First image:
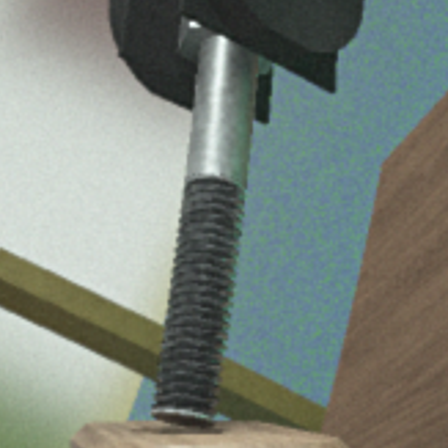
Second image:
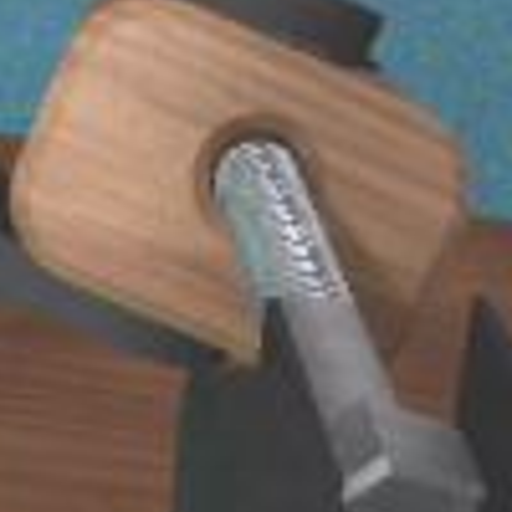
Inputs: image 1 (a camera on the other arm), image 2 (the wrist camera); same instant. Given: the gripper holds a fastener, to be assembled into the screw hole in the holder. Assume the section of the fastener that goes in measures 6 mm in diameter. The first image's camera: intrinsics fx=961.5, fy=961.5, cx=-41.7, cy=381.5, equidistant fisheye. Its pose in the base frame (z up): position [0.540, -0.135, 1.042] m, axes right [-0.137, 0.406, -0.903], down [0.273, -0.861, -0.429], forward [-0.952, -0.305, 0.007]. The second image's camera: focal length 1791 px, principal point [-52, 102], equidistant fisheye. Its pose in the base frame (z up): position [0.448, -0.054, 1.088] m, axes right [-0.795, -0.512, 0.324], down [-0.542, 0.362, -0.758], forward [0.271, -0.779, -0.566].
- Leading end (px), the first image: [182, 421]
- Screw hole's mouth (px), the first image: [182, 430]
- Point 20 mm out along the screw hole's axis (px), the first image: [181, 198]
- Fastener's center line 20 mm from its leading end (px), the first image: [213, 205]
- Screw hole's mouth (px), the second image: [258, 180]
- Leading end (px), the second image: [256, 180]
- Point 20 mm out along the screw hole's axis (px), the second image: [281, 241]
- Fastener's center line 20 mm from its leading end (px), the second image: [309, 325]
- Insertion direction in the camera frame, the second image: [0.11, -0.13, 0.99]
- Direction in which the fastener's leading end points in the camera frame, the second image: [0.01, -0.37, 0.93]
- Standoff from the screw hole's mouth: 1 mm
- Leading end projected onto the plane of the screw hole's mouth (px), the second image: [255, 178]
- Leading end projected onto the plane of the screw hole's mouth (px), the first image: [182, 430]

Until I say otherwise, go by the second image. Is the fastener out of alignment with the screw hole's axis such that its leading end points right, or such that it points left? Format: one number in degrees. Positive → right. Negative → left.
-6

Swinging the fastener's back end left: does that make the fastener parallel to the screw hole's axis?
Yes

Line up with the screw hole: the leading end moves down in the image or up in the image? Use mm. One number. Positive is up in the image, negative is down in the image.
0

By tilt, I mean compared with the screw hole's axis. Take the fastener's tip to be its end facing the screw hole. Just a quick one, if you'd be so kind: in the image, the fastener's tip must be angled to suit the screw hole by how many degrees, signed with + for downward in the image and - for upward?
+15°

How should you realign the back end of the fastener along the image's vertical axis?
Tilt it up
